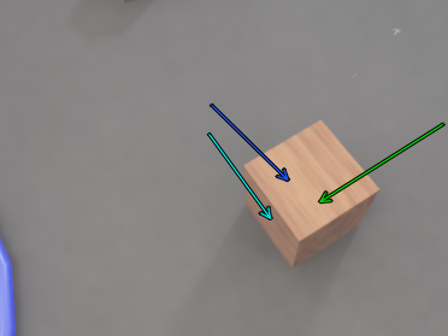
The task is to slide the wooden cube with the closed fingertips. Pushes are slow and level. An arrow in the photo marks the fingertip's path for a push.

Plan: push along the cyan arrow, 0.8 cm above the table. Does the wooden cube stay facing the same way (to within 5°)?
No.
